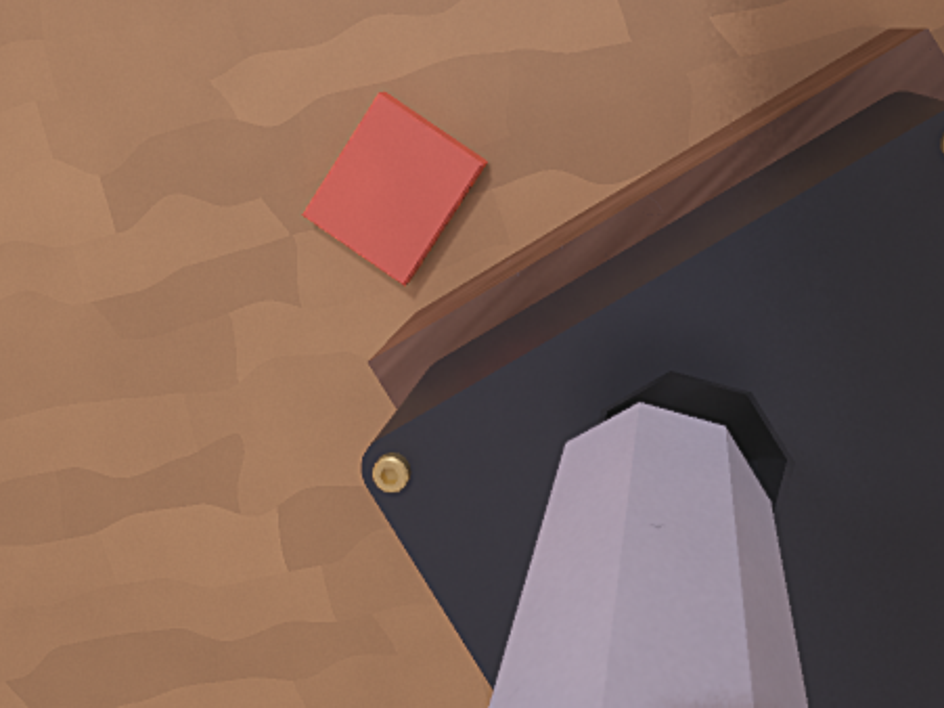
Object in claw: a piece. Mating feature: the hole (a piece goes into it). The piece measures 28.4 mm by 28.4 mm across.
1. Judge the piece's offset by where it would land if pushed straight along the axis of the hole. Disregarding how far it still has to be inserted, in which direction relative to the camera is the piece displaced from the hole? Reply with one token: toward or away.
toward
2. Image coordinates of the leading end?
(656, 512)
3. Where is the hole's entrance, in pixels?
(687, 474)
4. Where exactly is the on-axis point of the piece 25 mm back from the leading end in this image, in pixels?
(648, 659)
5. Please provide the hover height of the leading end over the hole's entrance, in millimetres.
16 mm
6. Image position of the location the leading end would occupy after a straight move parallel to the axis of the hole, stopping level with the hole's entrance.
(660, 450)
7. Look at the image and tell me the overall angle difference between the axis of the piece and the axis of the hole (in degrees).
0 deg
